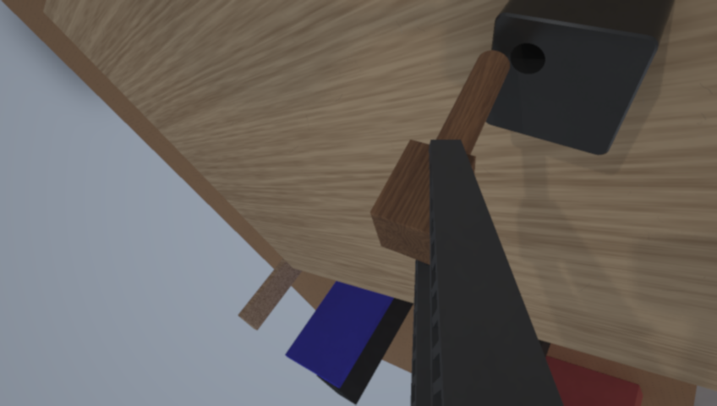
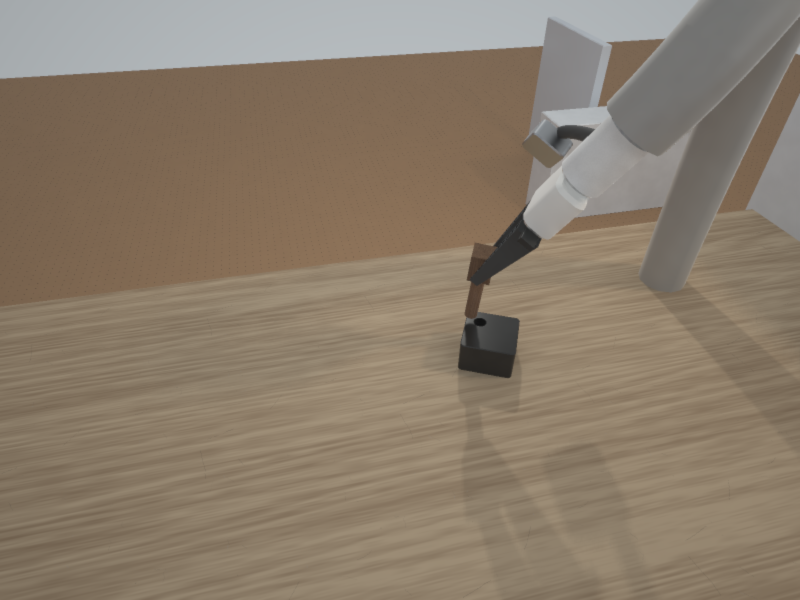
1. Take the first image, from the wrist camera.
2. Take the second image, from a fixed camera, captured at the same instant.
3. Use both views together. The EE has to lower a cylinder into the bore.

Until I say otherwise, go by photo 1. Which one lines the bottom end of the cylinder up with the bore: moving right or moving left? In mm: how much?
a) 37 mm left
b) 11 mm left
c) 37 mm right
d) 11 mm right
d
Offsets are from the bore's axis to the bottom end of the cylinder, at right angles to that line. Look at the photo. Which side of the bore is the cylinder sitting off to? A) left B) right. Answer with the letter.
A
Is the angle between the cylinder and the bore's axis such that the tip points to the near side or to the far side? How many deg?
near side, 3°
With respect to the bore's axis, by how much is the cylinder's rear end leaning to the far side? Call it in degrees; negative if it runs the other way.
3
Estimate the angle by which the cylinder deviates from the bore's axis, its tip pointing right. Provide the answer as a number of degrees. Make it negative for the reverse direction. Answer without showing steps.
-6
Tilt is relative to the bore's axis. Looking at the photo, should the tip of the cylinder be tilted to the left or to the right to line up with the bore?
To the right.
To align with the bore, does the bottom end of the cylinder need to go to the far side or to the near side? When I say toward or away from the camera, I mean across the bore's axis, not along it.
near side
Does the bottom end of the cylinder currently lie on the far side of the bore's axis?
yes
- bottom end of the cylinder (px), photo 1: (493, 64)
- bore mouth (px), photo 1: (527, 59)
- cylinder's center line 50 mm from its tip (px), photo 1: (452, 148)
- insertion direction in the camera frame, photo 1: [0.53, -0.71, 0.46]
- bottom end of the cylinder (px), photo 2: (470, 314)
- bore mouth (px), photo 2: (480, 322)
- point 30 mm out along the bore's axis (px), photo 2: (482, 301)
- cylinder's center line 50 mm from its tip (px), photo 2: (477, 282)
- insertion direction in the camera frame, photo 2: [-0.01, 0.77, 0.63]
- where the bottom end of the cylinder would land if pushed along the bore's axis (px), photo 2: (469, 320)
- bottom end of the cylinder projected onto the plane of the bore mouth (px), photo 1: (501, 53)
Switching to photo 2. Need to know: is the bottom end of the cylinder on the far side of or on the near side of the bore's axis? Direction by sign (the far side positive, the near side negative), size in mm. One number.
1
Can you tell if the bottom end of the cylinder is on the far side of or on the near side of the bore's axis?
far side
